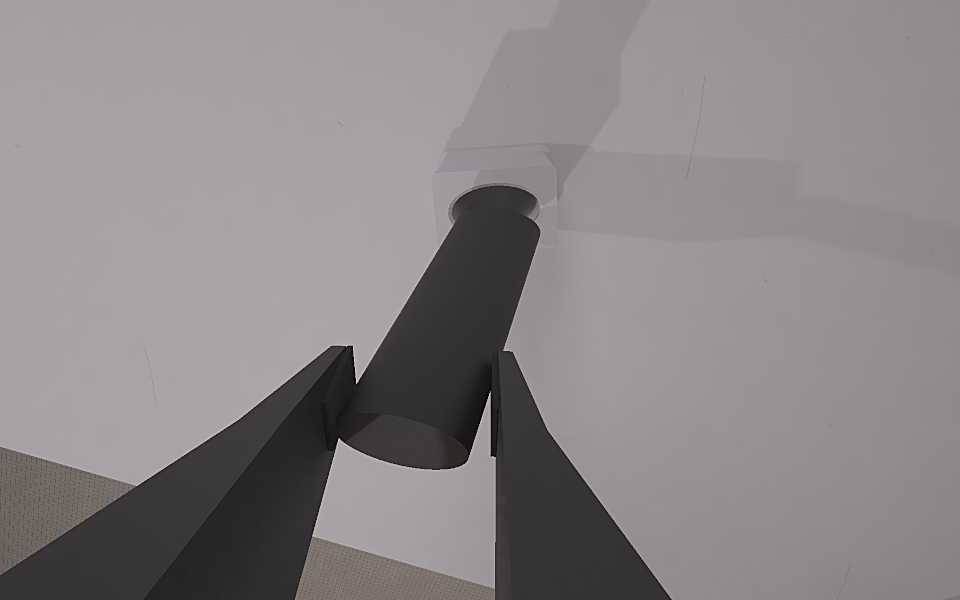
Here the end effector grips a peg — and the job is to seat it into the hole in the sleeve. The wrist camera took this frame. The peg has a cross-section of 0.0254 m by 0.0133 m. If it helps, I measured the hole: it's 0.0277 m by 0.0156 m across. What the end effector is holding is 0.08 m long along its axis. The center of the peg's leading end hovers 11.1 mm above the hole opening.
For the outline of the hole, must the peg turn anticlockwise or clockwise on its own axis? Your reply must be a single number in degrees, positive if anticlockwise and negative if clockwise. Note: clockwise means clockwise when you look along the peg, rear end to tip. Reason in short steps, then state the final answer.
Across its tip, its midline runs from [456, 224] to [539, 233]
Matched to the hole, that would run from [456, 227] to [539, 229]
So it's rolled about 6° clockwise
So: +6
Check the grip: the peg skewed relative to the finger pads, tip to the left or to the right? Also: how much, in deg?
Right, 13°
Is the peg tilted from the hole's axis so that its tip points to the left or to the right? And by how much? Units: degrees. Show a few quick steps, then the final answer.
Tip at [497, 228]
50 mm back along its center line: [448, 334]
If it were straight, that would be at [498, 288]
The difference has a component of 50.7 px to the left
At about 4.7 px/mm, that's 50.7 / 4.7 = 10.8 mm
Its rear end leans asin(10.8 / 50) = 12° that way, so its tip points to the right
So: Right, 12°
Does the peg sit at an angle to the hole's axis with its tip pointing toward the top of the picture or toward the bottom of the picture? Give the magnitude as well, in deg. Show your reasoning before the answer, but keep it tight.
Tip at [497, 228]
50 mm back along its center line: [448, 334]
If it were straight, that would be at [498, 288]
The difference has a component of 52.0 px toward the bottom of the picture
At about 4.33 px/mm, that's 52.0 / 4.33 = 12.0 mm
Its rear end leans asin(12.0 / 50) = 14° that way, so its tip points toward the top of the picture
So: Up, 14°
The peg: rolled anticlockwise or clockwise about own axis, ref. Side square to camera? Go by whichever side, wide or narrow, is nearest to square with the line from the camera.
Anticlockwise
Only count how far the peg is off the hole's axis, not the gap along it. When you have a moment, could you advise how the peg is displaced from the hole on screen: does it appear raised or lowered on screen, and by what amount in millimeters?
Lowered, 2.7 mm
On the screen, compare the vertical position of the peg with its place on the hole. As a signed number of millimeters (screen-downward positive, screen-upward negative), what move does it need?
-2.7 mm
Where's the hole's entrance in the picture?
[495, 211]
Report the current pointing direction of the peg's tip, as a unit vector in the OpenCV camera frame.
[0.24, -0.57, 0.79]
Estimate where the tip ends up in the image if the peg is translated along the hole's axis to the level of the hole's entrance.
[497, 220]
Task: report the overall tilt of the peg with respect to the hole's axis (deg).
19°
